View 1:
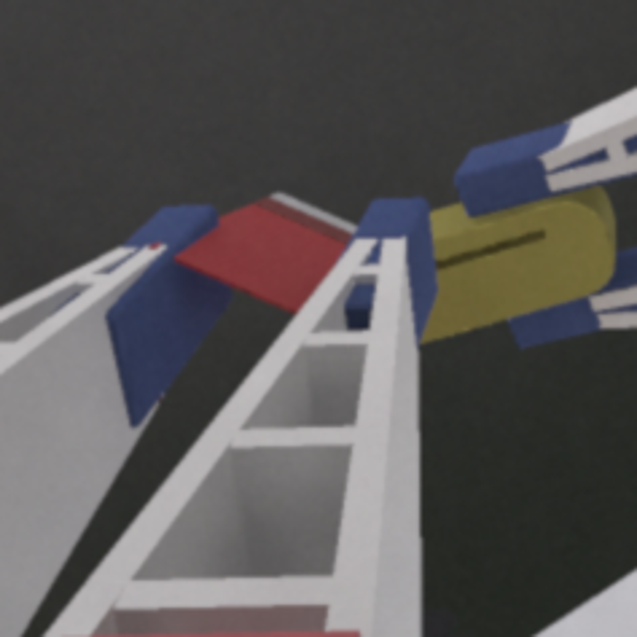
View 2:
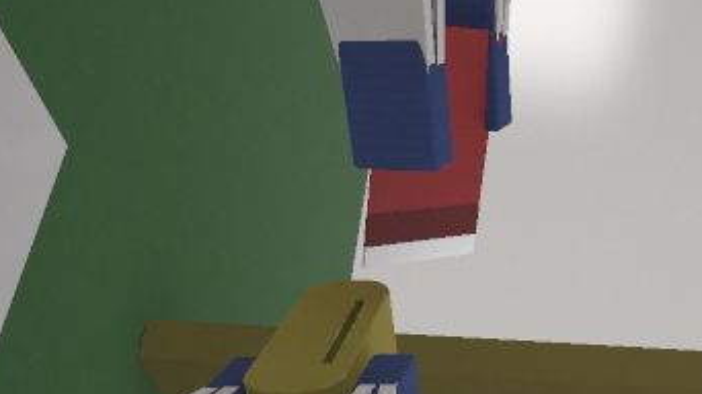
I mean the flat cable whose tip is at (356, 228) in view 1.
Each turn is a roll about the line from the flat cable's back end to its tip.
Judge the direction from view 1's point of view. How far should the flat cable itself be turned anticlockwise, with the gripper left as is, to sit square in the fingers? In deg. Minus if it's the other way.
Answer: 25
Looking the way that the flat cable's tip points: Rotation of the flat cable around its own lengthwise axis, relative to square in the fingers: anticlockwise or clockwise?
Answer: clockwise
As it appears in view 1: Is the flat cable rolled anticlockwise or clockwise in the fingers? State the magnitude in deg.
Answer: clockwise, 25°
